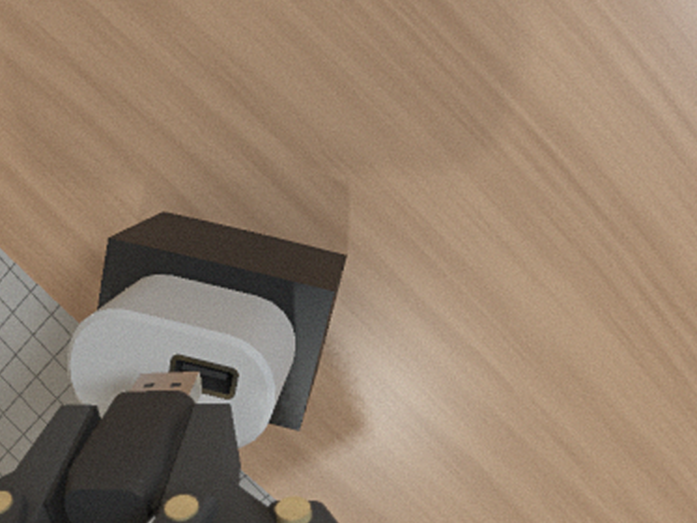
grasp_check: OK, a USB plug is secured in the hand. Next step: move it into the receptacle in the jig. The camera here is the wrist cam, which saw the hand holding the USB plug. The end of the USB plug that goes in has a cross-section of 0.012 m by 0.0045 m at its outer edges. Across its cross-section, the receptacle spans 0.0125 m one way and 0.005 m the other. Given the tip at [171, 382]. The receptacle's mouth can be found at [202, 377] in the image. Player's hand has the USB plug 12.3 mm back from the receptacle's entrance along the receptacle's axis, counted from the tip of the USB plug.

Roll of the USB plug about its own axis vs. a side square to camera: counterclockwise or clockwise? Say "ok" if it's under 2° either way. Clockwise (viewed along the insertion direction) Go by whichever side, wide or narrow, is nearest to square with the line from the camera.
counterclockwise
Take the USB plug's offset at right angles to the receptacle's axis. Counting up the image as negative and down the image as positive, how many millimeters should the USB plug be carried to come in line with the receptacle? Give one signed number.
+3.4 mm
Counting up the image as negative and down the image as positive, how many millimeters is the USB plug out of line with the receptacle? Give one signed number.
-3.4 mm
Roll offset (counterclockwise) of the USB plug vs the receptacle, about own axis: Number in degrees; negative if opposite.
16
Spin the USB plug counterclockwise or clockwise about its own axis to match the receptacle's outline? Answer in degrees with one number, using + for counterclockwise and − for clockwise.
-16
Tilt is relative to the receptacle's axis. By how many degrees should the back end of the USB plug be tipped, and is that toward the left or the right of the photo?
2°, toward the left.
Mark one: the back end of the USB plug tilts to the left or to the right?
right
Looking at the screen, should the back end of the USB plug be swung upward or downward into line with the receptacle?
upward
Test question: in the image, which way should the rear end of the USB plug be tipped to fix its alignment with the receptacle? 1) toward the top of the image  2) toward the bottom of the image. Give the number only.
1
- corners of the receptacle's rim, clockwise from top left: [176, 358], [233, 373], [229, 395], [172, 380]
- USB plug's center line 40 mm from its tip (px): [109, 502]
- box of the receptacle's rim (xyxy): [172, 358, 233, 395]
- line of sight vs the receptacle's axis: 25°
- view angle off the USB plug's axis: 30°
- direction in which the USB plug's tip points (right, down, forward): [-0.03, -0.50, 0.86]
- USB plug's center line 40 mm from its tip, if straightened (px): [97, 479]
